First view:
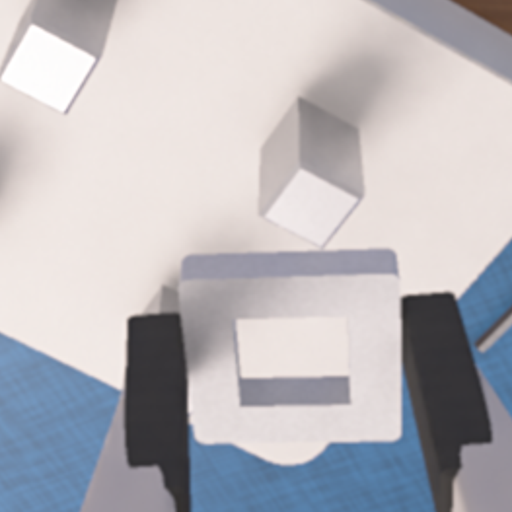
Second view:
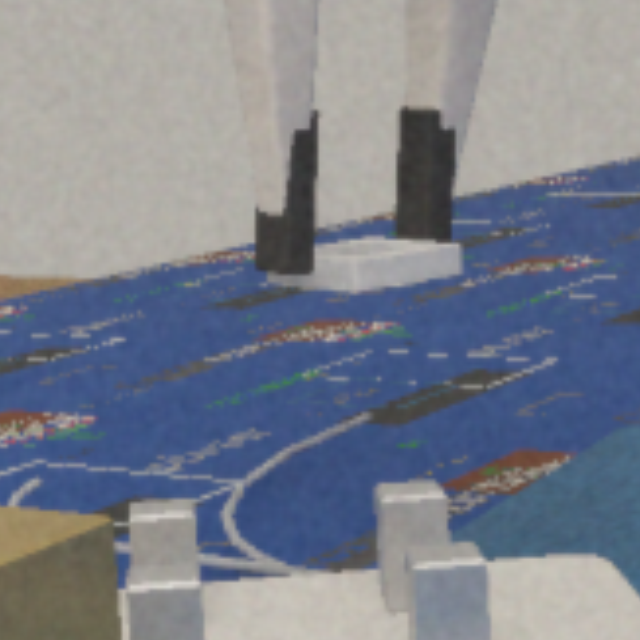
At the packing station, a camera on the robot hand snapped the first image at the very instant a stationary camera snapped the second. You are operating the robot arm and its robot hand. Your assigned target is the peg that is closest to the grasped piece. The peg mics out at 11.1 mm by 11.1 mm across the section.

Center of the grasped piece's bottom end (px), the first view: (292, 334)
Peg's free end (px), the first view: (311, 208)
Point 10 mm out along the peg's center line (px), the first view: (312, 248)
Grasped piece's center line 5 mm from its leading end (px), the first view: (292, 362)
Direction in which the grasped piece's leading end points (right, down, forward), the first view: [0.09, -0.52, 0.85]
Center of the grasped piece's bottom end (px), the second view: (363, 279)
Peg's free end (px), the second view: (409, 488)
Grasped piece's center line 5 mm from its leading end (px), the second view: (362, 250)
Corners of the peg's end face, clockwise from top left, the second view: (378, 484), (434, 479), (441, 492), (385, 496)
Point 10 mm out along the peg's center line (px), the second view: (407, 431)
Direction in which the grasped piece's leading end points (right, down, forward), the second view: [0.06, 0.98, 0.16]
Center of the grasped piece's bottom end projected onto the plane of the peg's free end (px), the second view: (375, 486)
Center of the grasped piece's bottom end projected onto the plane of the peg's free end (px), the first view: (291, 173)

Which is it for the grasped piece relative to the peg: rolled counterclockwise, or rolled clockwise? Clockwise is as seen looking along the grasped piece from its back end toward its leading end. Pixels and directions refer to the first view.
Counterclockwise

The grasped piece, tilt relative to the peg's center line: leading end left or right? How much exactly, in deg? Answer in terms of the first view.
0.0°

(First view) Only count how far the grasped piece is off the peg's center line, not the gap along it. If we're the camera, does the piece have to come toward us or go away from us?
away from us
